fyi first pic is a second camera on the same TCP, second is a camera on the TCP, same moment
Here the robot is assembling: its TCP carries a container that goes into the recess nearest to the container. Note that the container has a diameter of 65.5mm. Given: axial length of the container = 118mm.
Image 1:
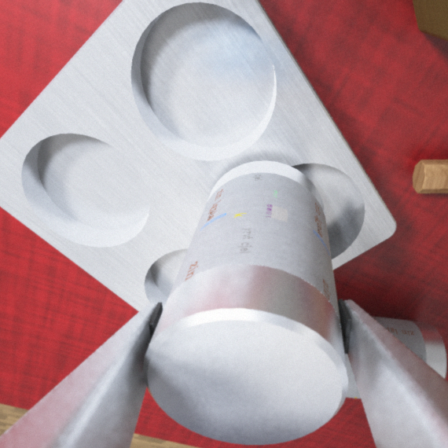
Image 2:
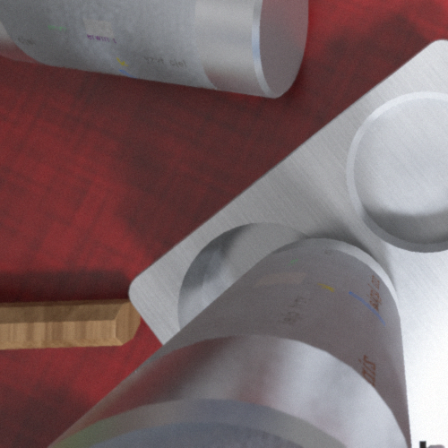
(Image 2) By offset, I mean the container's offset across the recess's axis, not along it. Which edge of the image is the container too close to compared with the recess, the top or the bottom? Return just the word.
bottom
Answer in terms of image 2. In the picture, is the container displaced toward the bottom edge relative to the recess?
Yes
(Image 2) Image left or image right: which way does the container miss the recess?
Image right
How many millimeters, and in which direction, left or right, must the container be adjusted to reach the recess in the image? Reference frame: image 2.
24 mm, left
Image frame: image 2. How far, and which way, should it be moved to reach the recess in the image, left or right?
24 mm left
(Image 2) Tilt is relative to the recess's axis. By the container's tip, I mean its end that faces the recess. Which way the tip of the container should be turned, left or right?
It should be turned to the right.
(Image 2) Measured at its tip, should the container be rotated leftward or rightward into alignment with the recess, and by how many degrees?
Rightward, 5°
